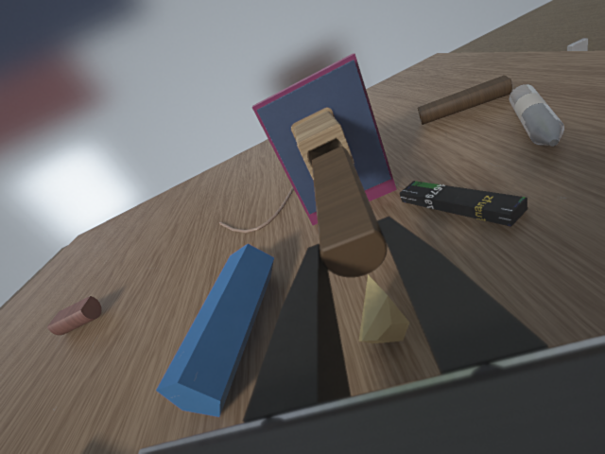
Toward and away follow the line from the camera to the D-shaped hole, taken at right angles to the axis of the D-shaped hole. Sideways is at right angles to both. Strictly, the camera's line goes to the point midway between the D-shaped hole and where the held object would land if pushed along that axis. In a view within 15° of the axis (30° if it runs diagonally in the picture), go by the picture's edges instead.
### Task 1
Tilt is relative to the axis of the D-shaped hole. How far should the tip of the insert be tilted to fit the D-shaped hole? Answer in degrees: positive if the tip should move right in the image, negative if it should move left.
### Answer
-4°

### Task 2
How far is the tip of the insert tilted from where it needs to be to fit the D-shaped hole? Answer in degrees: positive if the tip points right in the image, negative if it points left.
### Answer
+4°

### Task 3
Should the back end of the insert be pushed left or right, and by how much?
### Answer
Right, 4°
